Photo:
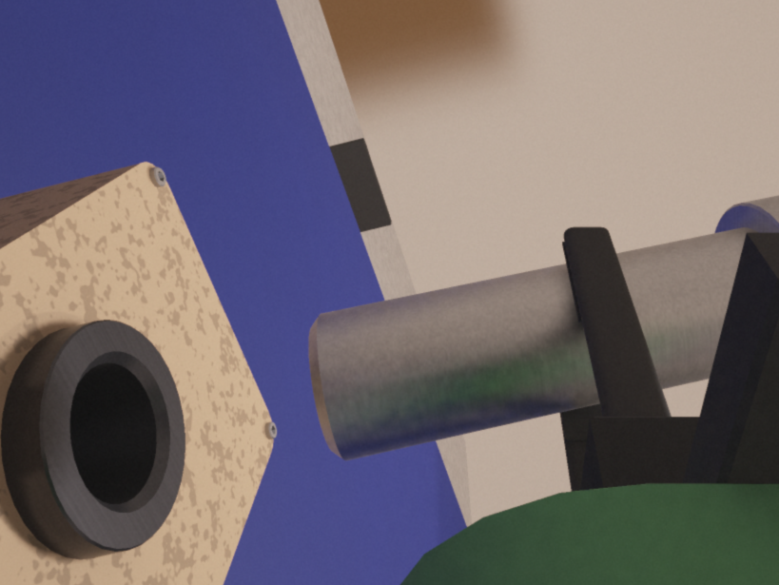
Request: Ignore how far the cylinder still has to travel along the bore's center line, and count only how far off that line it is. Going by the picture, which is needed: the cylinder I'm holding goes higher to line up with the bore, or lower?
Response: higher

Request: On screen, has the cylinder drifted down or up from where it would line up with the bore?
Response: Down

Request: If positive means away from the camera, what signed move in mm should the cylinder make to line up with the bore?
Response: +6.4 mm

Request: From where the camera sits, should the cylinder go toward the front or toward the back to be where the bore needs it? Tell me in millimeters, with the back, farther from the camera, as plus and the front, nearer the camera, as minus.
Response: +6.4 mm

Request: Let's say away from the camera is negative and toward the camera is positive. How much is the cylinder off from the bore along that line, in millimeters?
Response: +6.4 mm

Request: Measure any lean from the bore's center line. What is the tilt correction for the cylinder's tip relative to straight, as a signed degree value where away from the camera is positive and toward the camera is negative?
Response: +9°

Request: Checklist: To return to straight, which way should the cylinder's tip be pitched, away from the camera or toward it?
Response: The tip should be pitched 9° away from the camera.
